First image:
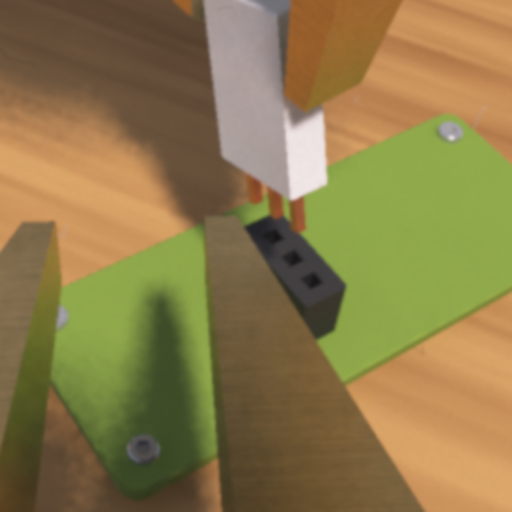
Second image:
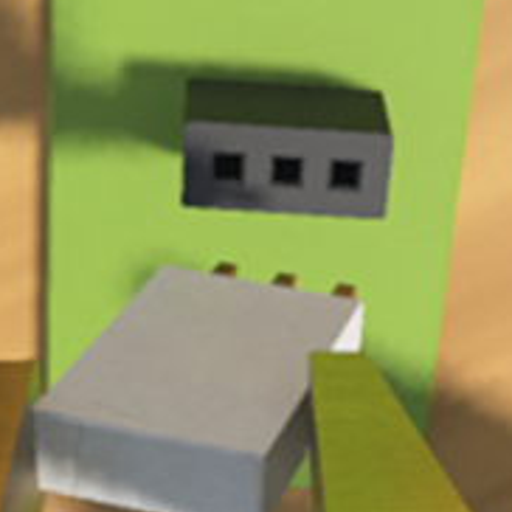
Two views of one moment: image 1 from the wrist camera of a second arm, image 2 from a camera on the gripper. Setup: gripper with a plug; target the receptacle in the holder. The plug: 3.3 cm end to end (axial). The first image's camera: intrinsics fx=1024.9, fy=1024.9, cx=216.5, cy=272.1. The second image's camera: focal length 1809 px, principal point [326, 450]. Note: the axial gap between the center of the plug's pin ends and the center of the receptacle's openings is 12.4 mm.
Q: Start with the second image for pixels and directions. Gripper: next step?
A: Swing the plug's tail end 18° to the right and 3° away from the viewer, pivoting on its leading end. Shift the plug 1 mm to the right and 5 mm toward the viewer. Then guide it straight in.

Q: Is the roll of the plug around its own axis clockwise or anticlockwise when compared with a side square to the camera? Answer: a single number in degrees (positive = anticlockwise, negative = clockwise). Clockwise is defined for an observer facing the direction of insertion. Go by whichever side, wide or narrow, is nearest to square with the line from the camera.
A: 30

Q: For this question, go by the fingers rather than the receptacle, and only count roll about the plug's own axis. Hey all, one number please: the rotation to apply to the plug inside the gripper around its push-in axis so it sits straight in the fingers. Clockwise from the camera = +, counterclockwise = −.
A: -5°

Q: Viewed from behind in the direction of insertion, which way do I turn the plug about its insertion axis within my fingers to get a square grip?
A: Anticlockwise
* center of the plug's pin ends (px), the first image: [276, 215]
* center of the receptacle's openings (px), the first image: [292, 256]
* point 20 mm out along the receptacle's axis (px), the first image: [309, 166]
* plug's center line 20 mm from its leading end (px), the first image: [265, 88]
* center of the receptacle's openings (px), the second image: [286, 171]
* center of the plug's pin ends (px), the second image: [287, 281]
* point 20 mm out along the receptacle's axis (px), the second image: [295, 269]
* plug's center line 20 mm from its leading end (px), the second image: [209, 386]
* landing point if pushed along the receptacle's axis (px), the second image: [282, 221]
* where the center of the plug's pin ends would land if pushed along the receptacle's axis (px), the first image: [267, 268]
